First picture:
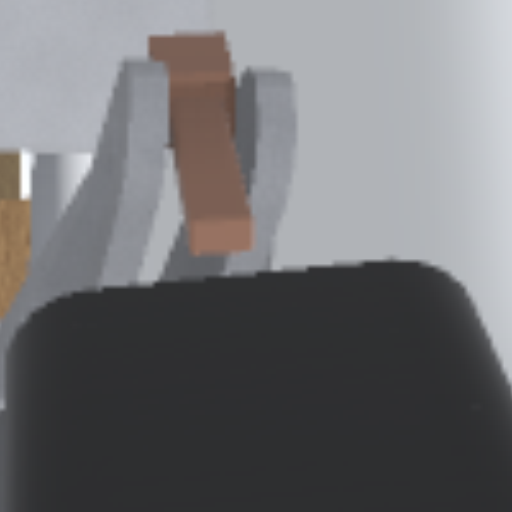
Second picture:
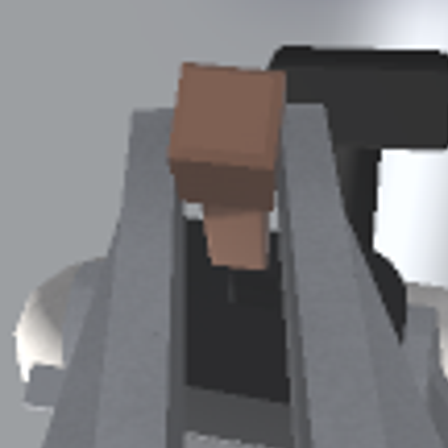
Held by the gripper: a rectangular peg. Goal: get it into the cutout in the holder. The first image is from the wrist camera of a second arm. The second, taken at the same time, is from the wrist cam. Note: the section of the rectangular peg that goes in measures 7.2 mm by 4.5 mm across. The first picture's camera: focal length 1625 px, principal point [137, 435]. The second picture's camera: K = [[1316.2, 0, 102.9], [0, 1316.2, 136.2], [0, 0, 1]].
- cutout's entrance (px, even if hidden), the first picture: [242, 361]
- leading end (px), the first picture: [221, 237]
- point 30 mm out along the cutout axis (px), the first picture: [211, 212]
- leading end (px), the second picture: [240, 251]
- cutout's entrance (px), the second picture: [254, 289]
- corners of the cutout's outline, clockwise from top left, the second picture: [231, 269], [283, 277], [277, 310], [226, 301]
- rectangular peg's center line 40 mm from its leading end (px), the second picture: [229, 138]
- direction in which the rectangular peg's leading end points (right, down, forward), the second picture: [0.12, 0.36, 0.92]
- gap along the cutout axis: 29.7 mm
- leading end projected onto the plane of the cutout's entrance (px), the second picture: [245, 308]
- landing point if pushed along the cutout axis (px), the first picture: [253, 387]
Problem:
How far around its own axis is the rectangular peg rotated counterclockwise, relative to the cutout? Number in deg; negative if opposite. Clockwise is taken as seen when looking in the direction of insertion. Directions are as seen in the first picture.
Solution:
+2
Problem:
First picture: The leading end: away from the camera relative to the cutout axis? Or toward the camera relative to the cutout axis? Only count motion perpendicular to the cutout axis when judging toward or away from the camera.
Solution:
away
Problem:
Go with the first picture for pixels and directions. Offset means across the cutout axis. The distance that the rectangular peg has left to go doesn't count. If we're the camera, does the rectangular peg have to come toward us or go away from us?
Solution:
toward us
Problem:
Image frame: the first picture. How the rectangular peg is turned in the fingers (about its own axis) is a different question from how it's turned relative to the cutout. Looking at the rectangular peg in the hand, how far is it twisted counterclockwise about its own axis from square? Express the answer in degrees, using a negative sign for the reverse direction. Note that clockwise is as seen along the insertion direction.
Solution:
-9
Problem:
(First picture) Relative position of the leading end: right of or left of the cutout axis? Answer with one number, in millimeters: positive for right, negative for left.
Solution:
+0.5
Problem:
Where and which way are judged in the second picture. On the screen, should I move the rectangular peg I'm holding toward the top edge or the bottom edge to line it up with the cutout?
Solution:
top
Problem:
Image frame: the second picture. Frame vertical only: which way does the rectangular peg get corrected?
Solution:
Toward the top
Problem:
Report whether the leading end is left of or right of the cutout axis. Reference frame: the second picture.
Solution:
left
